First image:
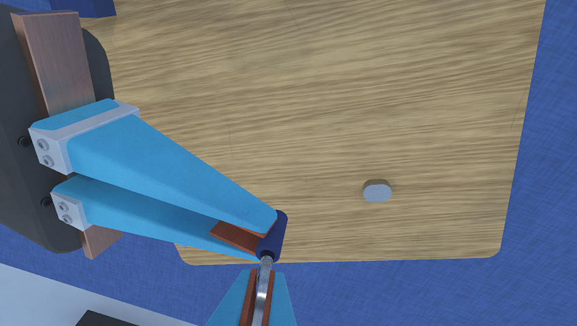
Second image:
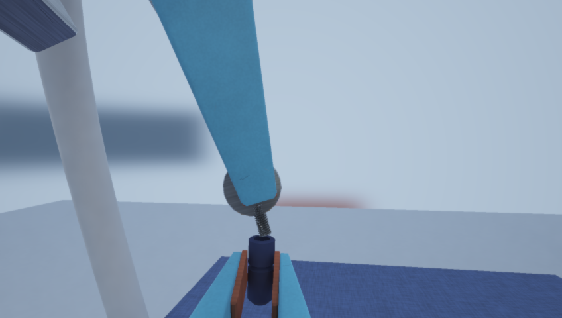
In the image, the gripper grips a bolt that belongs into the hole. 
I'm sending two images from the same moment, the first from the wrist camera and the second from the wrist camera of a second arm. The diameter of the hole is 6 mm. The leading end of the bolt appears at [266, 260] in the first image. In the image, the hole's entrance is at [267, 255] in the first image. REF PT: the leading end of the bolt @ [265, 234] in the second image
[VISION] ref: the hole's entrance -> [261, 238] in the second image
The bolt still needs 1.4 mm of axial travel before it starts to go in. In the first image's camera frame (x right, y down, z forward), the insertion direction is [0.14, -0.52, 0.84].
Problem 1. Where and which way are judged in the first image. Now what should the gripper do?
Swing the bolt's back end 3 degrees left and 18 degrees farther from the camera, pivoting on its tip. Shift the bolt 1 mm closer to the camera. Then push it straight in.
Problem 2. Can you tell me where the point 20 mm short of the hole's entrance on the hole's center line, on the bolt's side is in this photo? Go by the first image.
[255, 300]
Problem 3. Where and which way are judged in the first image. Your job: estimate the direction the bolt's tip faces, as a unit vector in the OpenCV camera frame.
[0.02, -0.26, 0.96]
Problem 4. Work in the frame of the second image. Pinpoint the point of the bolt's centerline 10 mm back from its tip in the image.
[258, 208]
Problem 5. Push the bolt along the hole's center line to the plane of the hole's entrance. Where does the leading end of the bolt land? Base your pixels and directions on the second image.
[265, 238]
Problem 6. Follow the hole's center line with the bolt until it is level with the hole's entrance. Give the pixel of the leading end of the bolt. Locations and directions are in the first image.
[267, 257]
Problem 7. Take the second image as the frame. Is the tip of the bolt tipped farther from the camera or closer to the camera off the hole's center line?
Closer
